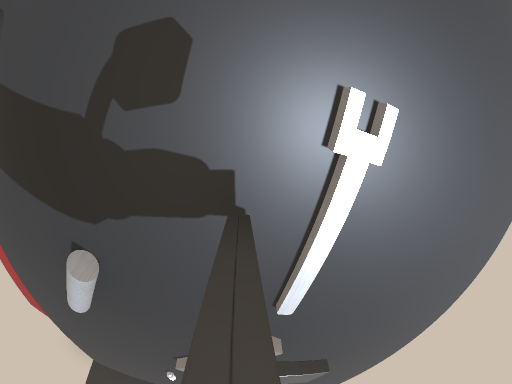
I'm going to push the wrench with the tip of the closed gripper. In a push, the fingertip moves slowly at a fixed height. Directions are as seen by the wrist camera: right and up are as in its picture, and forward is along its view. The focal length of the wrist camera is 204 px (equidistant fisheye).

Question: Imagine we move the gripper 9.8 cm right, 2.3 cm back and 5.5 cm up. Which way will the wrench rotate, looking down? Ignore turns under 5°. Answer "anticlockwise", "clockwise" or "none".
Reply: clockwise

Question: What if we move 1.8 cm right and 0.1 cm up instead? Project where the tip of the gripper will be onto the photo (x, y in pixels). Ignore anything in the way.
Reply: [271, 216]

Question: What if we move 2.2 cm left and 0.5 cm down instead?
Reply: [200, 226]

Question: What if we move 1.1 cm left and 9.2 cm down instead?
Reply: [226, 346]

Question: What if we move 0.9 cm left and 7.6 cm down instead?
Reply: [228, 329]
